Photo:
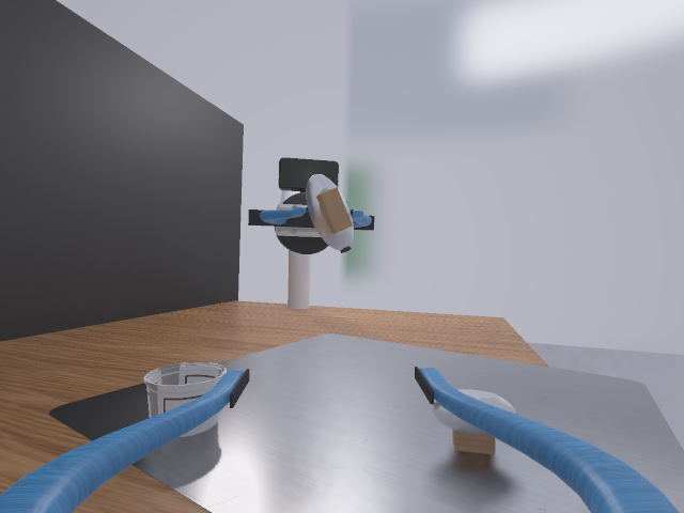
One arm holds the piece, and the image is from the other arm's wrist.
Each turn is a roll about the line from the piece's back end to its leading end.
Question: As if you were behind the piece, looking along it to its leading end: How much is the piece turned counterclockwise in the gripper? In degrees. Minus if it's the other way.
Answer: -25

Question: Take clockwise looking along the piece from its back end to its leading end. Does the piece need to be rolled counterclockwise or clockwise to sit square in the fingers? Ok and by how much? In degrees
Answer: counterclockwise, 25°

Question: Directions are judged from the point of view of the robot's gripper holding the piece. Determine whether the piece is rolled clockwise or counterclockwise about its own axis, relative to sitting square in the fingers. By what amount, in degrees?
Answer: clockwise, 25°

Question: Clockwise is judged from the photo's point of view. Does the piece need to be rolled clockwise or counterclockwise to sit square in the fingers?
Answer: clockwise
